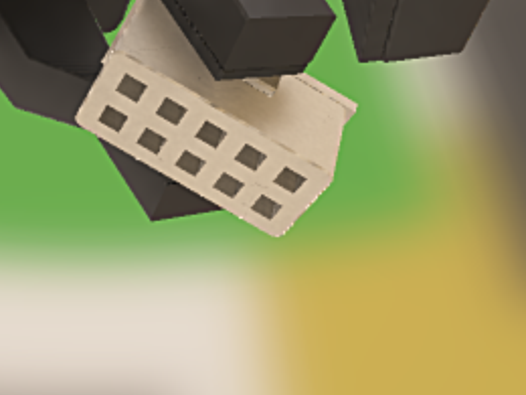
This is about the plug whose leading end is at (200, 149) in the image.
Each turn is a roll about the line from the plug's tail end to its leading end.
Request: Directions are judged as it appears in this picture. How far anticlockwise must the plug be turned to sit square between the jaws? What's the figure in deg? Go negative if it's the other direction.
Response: 7
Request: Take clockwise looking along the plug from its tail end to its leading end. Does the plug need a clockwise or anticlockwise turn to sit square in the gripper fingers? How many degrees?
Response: clockwise, 7°
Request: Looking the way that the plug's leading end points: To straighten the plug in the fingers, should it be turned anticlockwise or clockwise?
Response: clockwise
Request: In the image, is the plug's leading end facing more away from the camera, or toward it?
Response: toward
